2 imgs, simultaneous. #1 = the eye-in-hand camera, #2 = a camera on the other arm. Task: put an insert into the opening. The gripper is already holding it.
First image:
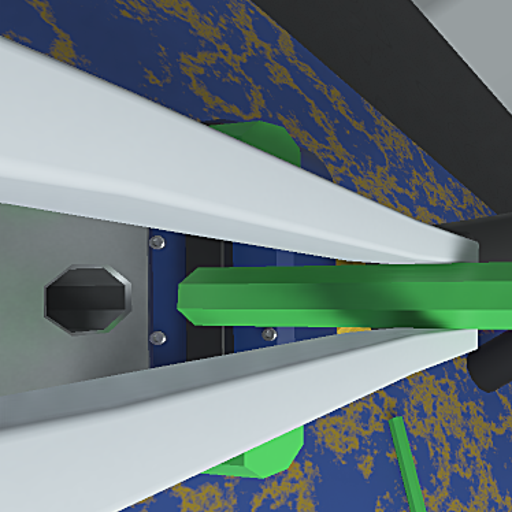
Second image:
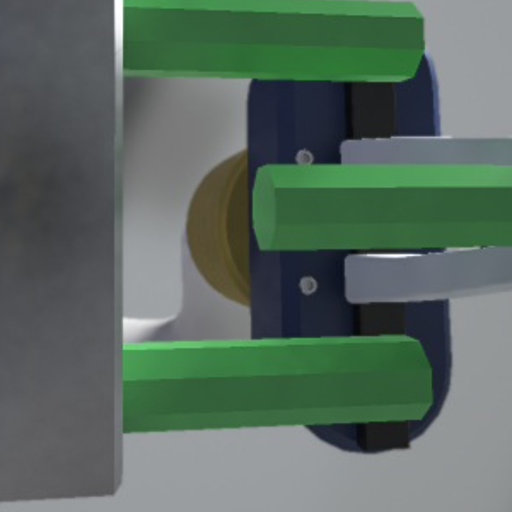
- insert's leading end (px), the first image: x=208, y=296
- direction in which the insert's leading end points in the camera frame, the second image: [-0.99, 0.00, -0.14]
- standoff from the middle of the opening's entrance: 1.99 cm
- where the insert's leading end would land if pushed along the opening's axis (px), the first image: x=136, y=297
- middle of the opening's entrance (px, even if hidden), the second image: x=118, y=208
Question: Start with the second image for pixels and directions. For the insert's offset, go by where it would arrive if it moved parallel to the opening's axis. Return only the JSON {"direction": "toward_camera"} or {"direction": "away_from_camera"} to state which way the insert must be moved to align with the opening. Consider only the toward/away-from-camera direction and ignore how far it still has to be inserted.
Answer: {"direction": "away_from_camera"}
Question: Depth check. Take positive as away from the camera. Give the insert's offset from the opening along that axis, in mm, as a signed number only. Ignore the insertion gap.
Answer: -8.0
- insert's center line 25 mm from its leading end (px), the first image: x=307, y=296
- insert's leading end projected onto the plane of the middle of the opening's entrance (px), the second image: x=121, y=208
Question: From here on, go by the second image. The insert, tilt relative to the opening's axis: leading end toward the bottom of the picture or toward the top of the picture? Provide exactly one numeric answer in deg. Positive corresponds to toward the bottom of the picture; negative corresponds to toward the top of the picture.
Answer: 0
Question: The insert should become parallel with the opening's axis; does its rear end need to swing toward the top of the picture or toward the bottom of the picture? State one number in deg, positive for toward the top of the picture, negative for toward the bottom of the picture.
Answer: 0
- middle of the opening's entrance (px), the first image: x=90, y=299
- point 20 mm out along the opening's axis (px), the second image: x=250, y=207
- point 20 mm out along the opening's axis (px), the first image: x=166, y=298
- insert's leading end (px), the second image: x=263, y=208
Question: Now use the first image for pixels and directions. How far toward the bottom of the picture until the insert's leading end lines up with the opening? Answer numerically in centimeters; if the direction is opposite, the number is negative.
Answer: 0.04
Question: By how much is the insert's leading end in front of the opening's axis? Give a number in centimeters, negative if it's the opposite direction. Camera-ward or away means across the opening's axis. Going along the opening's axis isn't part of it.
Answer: -0.80
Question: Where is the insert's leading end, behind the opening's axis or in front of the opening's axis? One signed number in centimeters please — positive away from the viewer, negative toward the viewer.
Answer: 0.80
